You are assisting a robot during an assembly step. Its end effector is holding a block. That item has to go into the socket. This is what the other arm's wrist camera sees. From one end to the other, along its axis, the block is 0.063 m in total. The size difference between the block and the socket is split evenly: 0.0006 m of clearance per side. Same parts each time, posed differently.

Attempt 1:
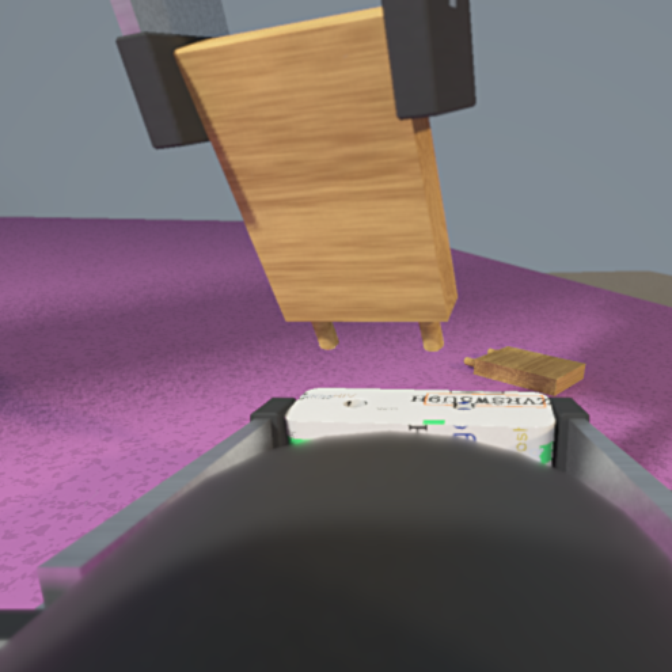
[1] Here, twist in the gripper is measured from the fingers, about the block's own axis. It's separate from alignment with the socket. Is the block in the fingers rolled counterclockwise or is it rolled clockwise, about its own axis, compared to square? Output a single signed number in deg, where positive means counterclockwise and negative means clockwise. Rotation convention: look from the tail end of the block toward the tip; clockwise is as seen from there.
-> 0.0
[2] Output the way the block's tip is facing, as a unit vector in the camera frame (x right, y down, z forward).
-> [0.16, 0.74, 0.66]
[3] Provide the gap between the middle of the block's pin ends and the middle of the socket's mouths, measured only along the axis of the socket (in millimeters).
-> 14.2 mm

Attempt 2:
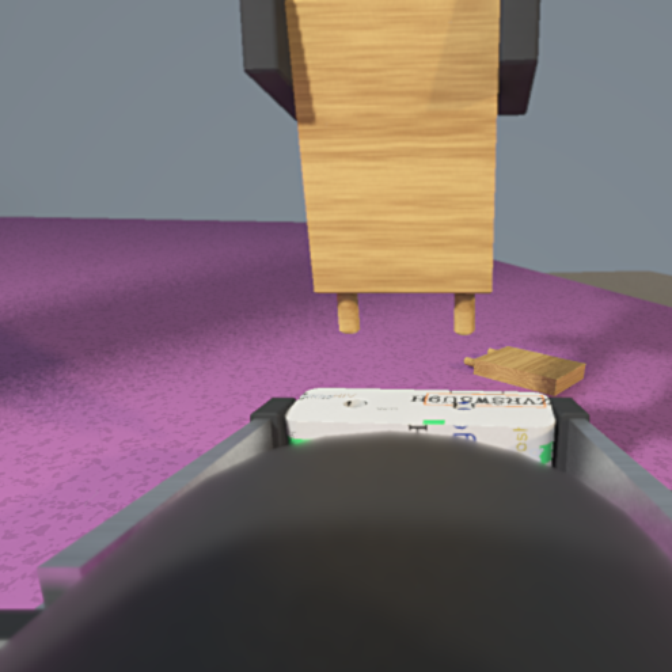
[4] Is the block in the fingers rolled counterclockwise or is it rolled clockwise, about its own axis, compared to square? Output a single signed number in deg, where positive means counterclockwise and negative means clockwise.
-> 0.0
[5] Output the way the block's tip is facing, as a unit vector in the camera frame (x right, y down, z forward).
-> [0.01, 0.92, 0.38]
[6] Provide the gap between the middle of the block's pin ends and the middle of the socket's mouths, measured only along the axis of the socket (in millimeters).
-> 18.0 mm

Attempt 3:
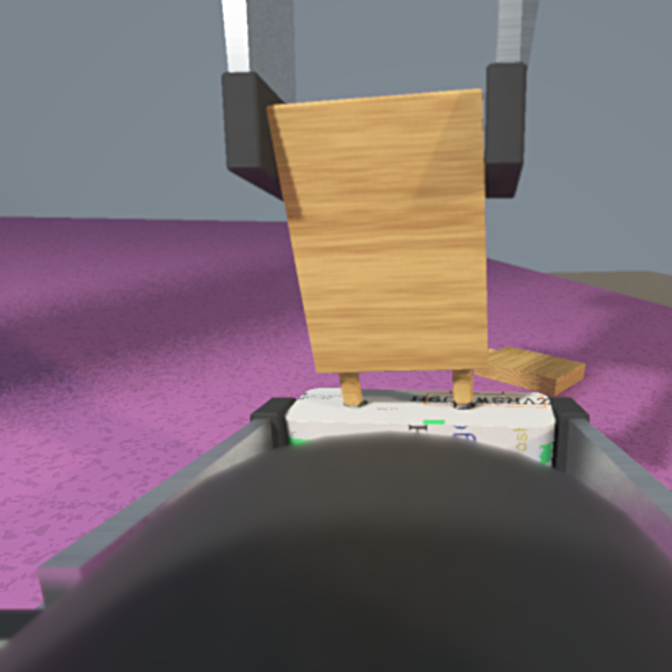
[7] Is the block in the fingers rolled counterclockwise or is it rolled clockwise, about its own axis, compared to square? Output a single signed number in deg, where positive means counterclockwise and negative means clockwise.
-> +0.1
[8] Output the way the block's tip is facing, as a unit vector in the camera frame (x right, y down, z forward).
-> [0.07, 0.88, 0.47]
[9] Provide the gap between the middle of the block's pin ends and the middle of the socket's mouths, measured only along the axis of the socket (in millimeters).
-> 1.7 mm

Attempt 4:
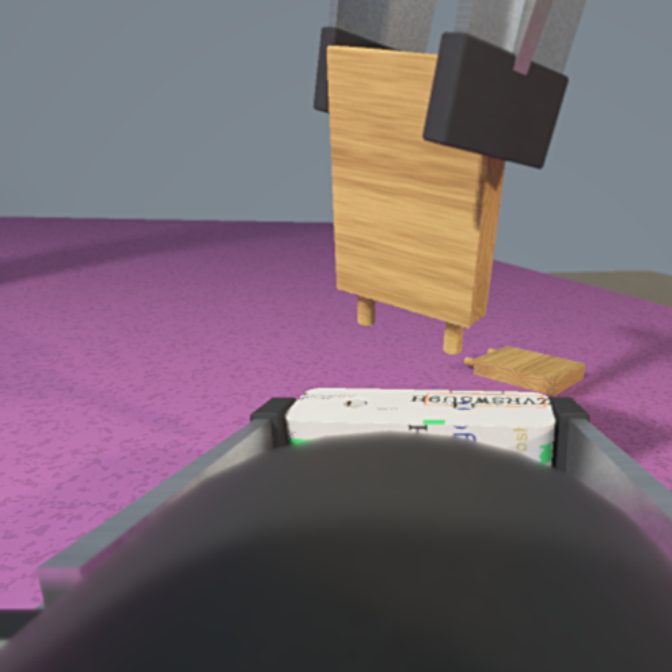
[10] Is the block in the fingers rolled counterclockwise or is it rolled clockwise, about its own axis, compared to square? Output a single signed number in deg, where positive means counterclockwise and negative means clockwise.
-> +24.9
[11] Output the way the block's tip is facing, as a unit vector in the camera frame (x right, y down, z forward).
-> [-0.07, 0.82, 0.56]
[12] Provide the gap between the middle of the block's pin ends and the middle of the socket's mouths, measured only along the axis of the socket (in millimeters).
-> 12.3 mm

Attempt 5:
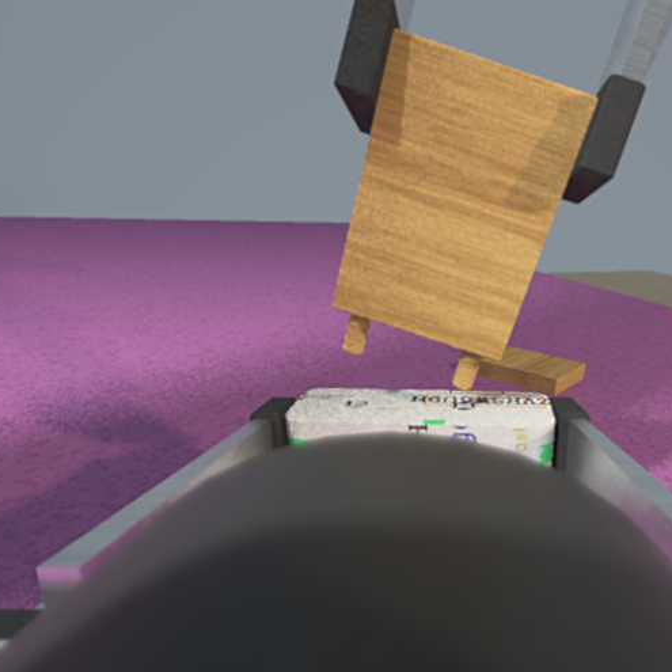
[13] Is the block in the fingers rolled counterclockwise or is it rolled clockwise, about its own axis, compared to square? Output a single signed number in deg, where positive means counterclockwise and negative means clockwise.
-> 0.0
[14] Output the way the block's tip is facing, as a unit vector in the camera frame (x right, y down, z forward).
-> [-0.29, 0.87, 0.39]
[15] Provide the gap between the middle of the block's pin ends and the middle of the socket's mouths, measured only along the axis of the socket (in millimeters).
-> 9.7 mm

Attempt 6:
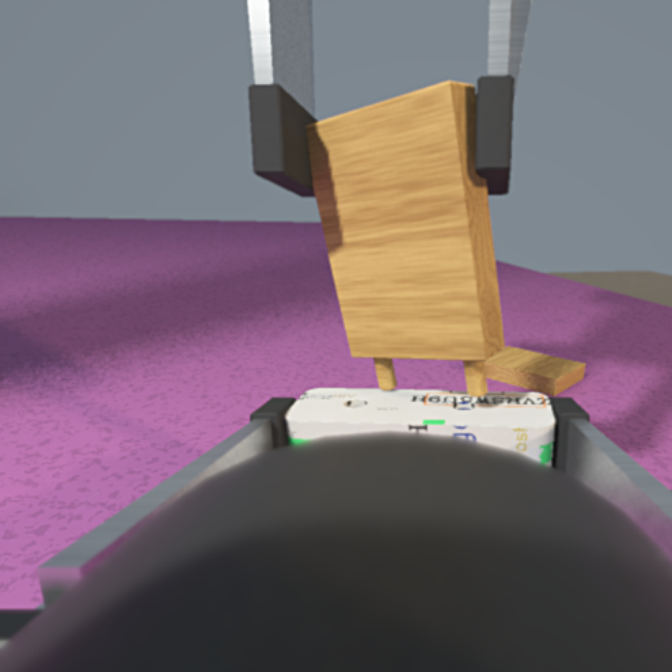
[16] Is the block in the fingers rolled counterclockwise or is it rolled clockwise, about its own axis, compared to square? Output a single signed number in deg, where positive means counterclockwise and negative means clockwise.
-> -25.6
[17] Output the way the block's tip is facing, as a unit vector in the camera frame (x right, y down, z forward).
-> [0.16, 0.92, 0.36]
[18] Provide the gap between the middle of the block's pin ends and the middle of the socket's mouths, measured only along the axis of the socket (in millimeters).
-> 2.2 mm

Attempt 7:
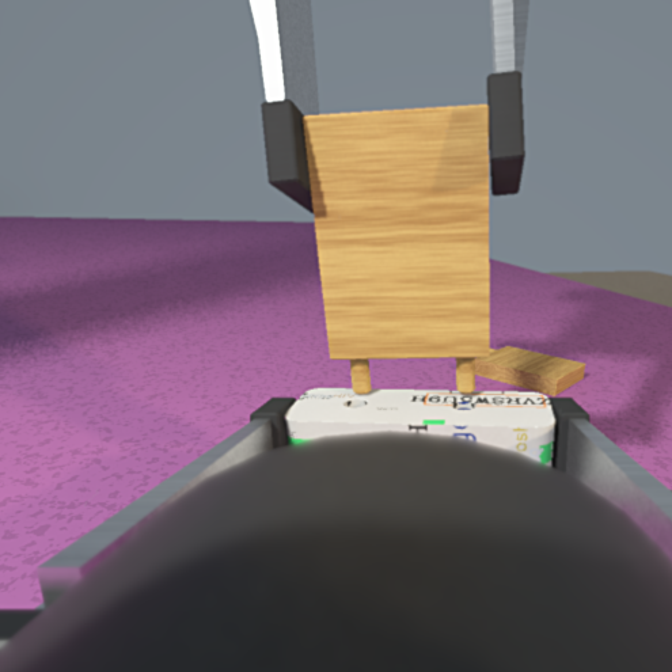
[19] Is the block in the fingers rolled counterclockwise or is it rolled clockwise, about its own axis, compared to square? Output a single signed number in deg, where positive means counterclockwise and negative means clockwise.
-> 0.0
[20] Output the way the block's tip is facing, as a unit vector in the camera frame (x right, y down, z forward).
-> [0.04, 0.94, 0.34]
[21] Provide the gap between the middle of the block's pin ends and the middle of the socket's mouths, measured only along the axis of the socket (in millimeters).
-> 0.9 mm

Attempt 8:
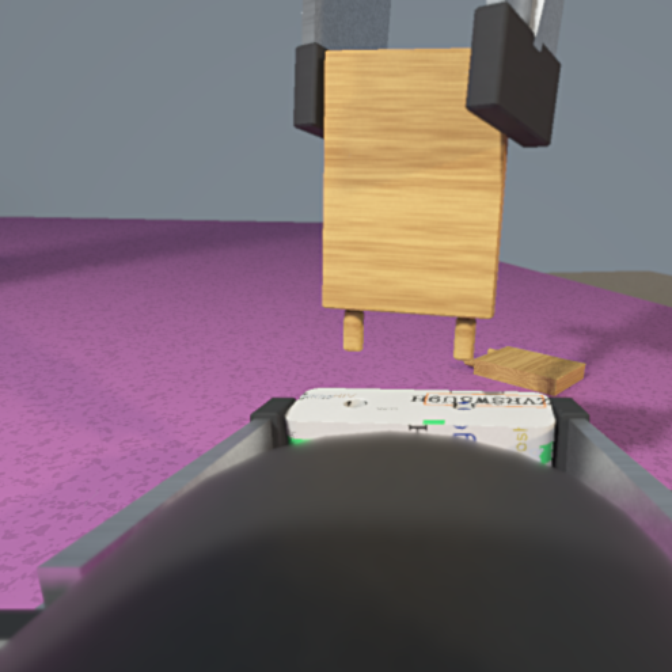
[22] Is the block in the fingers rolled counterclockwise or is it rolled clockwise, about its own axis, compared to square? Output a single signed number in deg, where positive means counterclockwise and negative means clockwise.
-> +22.4
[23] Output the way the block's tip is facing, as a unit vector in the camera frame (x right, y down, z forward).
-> [-0.06, 0.98, 0.21]
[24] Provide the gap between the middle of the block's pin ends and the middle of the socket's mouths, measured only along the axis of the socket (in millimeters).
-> 12.4 mm
